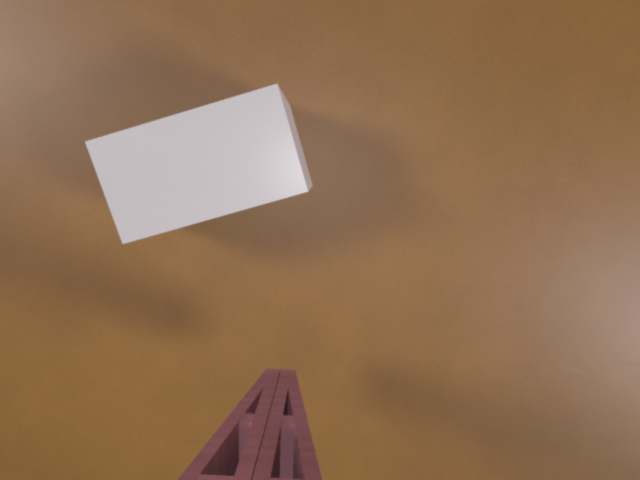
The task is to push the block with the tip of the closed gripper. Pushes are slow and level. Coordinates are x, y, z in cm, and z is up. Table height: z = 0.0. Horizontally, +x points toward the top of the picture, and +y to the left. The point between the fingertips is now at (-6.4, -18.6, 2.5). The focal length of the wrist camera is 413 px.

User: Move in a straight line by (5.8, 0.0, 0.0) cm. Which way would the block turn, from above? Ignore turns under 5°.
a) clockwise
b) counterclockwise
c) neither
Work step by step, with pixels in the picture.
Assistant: The push goes from (280, 389) to (274, 171).
In the picture, it goes mostly up.
The center of mass is at (215, 166). Projected to the push's height, it's at (206, 166).
The push's line passes right of the center of mass.
Pushing up, right of the center of mass, turns it counterclockwise.
Answer: b
